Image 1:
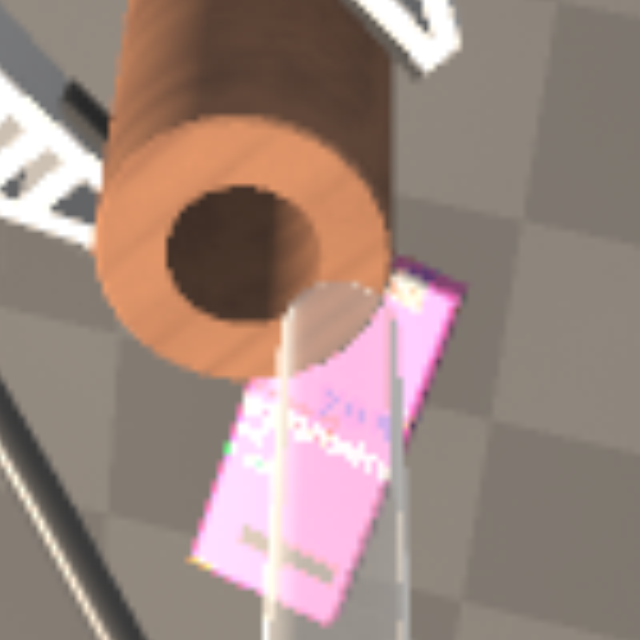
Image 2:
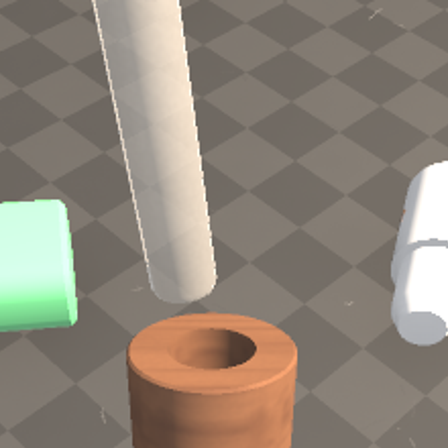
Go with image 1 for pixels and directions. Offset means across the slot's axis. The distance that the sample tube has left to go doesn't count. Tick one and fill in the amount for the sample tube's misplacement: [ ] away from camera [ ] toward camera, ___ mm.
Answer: Away from camera, 3 mm
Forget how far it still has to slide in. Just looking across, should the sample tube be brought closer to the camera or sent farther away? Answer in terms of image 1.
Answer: closer
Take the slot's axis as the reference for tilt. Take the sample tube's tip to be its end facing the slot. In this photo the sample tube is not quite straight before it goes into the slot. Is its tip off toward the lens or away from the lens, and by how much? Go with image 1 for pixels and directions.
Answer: Away from the lens, 11°
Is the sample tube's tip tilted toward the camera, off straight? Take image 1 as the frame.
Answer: No.
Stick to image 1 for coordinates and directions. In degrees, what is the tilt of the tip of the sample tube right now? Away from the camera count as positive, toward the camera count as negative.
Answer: +11°
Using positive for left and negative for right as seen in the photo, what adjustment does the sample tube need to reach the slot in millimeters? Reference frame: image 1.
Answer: +8 mm
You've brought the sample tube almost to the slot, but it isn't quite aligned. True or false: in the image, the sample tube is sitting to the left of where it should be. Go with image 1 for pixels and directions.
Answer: False
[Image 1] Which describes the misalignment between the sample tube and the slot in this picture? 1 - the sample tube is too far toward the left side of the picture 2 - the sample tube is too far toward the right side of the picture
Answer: 2
